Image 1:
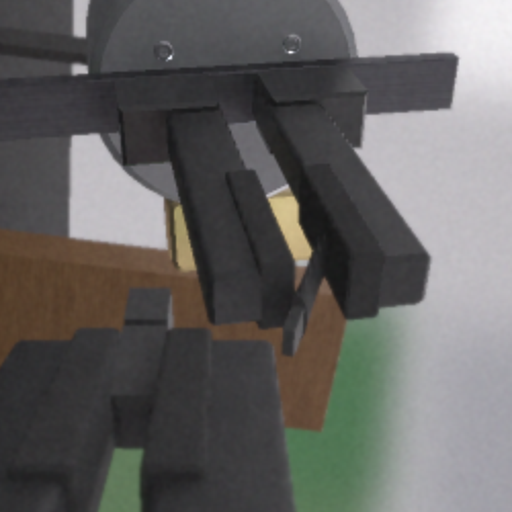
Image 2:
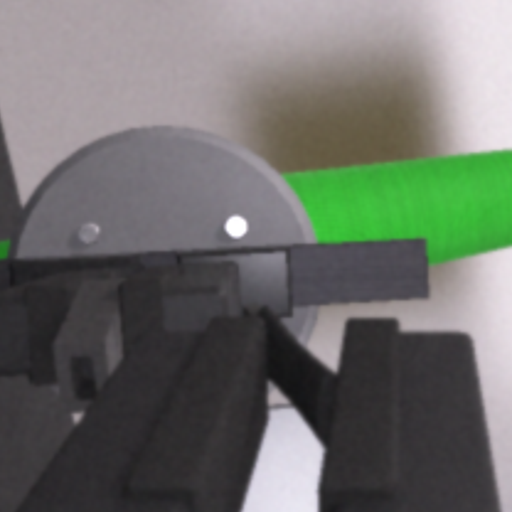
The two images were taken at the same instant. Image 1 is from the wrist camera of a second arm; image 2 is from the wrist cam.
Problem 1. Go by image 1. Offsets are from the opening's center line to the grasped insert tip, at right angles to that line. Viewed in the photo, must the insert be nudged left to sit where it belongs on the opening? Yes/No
Yes

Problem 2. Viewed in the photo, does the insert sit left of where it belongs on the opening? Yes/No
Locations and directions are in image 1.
No

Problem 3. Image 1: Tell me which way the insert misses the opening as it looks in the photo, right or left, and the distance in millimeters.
Right, 21.0 millimeters

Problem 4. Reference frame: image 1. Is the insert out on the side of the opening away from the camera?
Yes

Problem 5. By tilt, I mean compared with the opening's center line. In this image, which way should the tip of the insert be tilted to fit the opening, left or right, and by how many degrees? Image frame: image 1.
Right, 17 degrees

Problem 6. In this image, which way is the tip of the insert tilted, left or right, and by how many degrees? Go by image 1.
Left, 17 degrees

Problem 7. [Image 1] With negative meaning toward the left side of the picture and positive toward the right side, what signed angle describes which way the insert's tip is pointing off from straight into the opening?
-17°

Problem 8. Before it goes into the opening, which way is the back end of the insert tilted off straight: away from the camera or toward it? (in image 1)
The back end is tilted 2° away from the camera.
